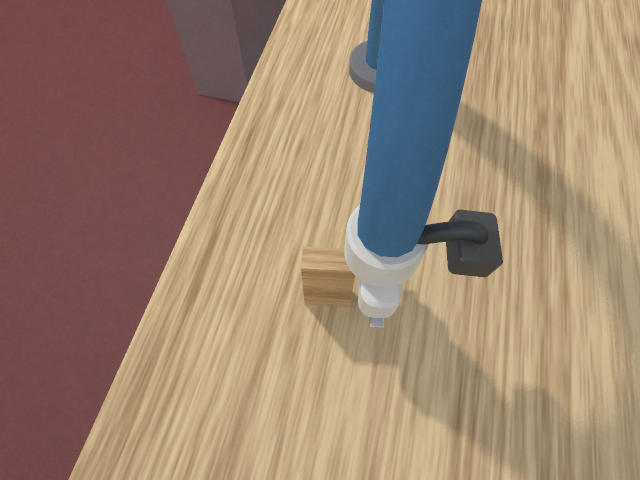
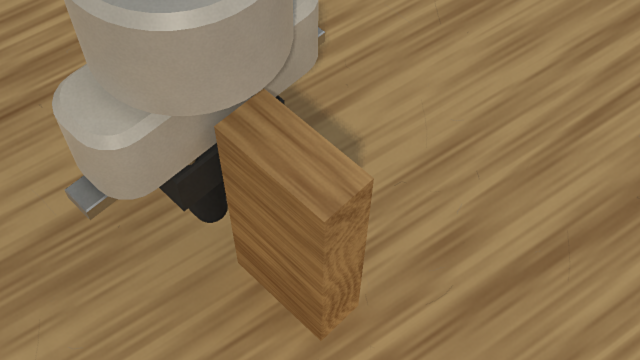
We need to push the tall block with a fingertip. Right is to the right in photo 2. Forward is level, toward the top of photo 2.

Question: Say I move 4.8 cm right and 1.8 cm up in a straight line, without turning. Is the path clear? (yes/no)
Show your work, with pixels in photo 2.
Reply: Path of the gripper's tip: [219, 194] to [341, 171]
Height above the table: 1.7 cm to 3.5 cm
After 0.6 cm, the body of the gripper hits the tall block at [264, 89].
Answer: no
